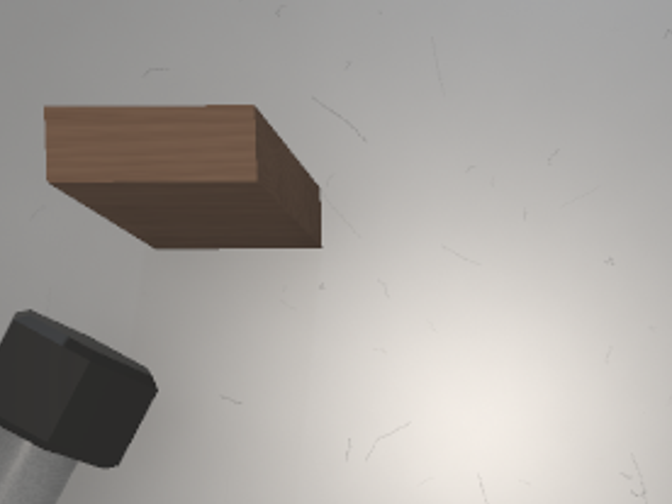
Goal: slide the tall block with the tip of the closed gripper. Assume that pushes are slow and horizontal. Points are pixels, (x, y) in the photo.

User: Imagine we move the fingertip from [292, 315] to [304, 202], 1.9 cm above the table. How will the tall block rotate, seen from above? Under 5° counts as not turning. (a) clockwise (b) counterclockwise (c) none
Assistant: b
